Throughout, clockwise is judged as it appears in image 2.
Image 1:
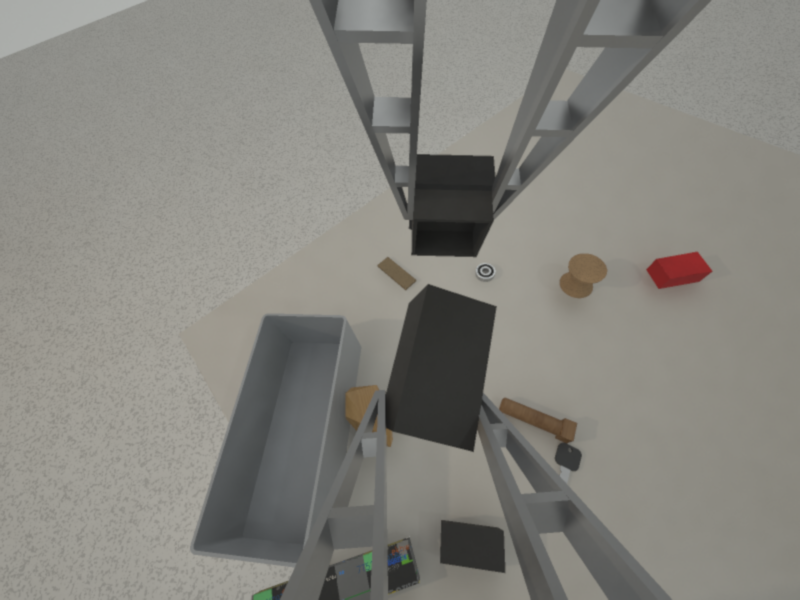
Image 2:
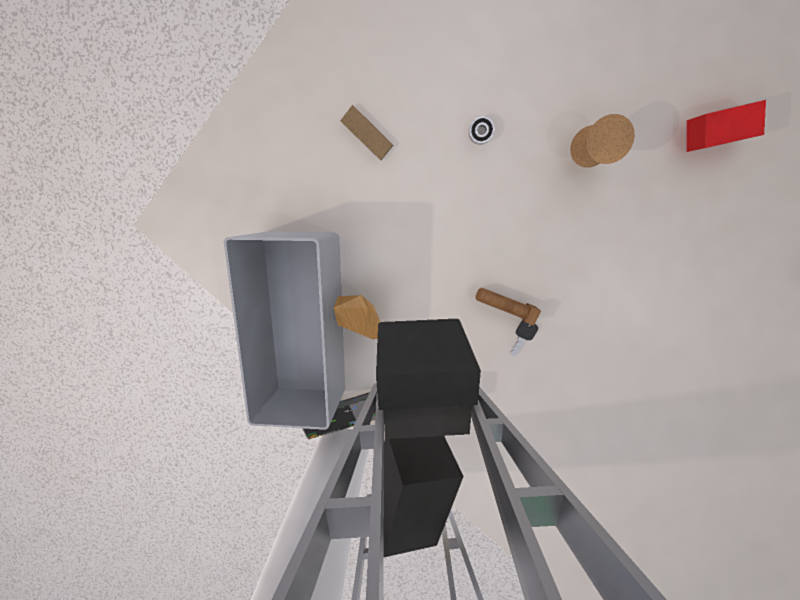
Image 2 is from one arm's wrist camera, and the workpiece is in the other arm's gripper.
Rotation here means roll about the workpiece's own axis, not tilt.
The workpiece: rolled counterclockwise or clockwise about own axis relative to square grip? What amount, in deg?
Counterclockwise, 13.8 degrees
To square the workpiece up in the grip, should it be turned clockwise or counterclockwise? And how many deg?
Clockwise, 13.8 degrees
